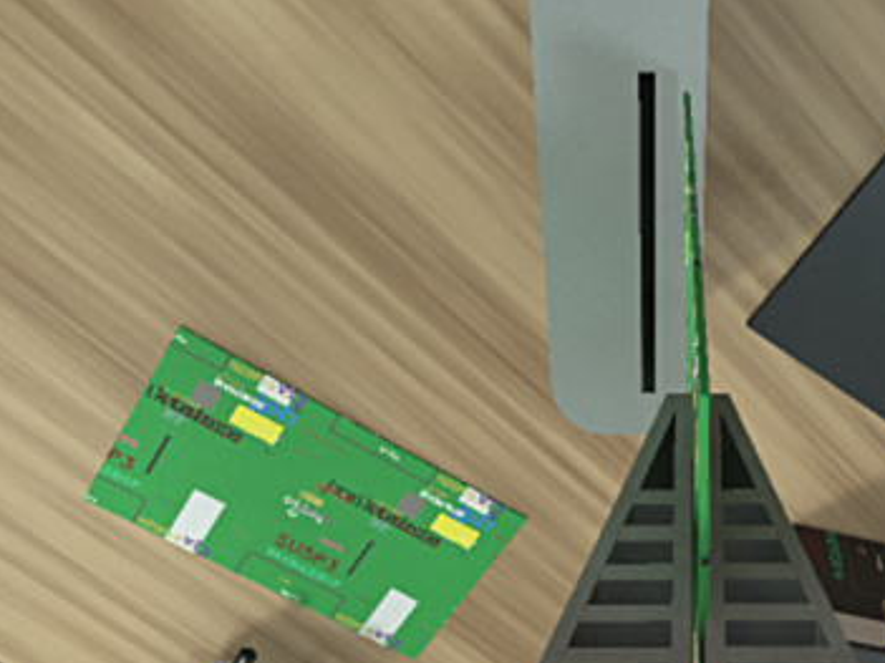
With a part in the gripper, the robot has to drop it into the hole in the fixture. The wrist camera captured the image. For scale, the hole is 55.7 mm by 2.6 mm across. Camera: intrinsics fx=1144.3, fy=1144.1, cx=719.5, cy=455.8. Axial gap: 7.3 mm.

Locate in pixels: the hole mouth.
(647, 245)
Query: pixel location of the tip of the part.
(688, 262)
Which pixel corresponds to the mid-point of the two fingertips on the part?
(697, 440)
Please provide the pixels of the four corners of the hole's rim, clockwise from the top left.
(638, 71), (655, 71), (655, 393), (641, 393)
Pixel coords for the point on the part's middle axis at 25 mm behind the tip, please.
(691, 336)
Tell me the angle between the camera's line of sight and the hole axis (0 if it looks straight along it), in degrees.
22
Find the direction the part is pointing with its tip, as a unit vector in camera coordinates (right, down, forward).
[-0.04, -0.56, 0.83]
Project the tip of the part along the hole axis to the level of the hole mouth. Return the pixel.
(687, 245)
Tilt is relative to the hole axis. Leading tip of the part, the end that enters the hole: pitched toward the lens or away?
Toward the lens
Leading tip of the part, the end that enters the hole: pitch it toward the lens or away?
Away
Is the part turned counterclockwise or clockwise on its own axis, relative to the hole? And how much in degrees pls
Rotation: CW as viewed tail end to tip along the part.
1 deg counterclockwise
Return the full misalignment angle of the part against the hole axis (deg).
2
